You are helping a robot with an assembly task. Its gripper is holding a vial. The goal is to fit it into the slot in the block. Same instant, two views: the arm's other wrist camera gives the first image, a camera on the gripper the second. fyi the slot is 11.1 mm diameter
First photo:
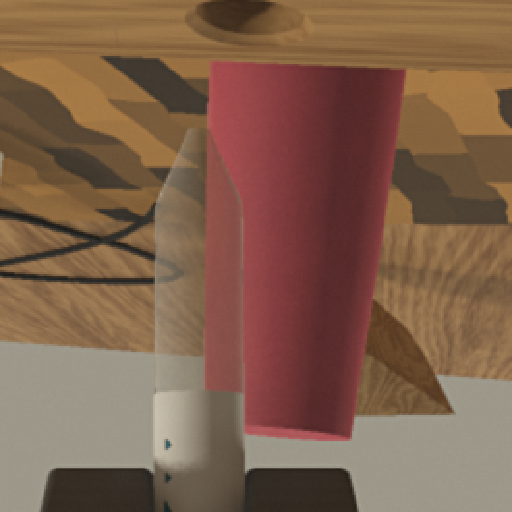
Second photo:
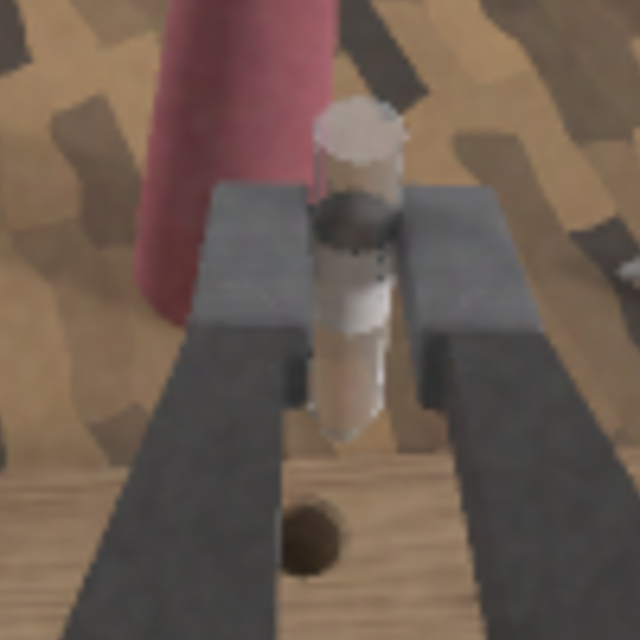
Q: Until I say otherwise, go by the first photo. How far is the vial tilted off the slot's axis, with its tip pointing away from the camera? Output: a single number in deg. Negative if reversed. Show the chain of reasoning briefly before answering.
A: If it were straight, the vial would be seen about 73° from end-on
It's seen about 72° from end-on
Its tail end leans 73 - 72 = 1° nearer to the camera, so its tip points further from the camera
Answer: 1

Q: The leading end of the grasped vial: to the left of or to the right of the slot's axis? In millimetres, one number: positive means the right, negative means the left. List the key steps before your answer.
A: Tip at (199, 130), slot at (249, 23)
Gap along the axis ≈ 8.7 mm
Pushed straight in, it lands at (206, 54)
Its miss has a component of 39.5 px to the left
Scale that way ≈ 9.54 px/mm
Offset = 39.5 / 9.54 = 4.1 mm
Answer: -4.1

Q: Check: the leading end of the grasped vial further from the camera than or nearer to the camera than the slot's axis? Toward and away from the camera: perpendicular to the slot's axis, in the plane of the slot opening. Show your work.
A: The first photo: tip at (199, 130), slot at (249, 23)
The second photo: tip at (341, 437), slot at (301, 535)
Let g be the gap along the axis, d the offset away from the first photo's camera, and s the offset to the right in the first photo
s ≈ -4.1 mm
In the first photo it looks 11.7 mm out along the axis: 0.93 g + 0.36 d + 0.01 s = 11.7
In the second photo it looks 13.5 mm out along the axis: 0.51 g + 0.85 d - 0.13 s = 13.5
Solving: g = 8.8 mm, d = 10.0 mm
Answer: further

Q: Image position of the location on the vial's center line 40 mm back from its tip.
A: (199, 509)

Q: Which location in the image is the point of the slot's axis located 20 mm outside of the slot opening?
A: (231, 216)

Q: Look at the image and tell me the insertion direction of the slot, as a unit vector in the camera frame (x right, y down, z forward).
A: [0.09, -0.98, 0.17]

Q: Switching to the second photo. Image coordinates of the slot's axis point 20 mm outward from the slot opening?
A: (318, 450)

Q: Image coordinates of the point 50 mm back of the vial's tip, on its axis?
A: (356, 175)

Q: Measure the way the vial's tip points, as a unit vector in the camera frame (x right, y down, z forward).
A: [0.01, 0.64, 0.77]

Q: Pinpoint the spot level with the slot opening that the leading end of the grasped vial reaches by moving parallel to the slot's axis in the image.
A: (333, 473)
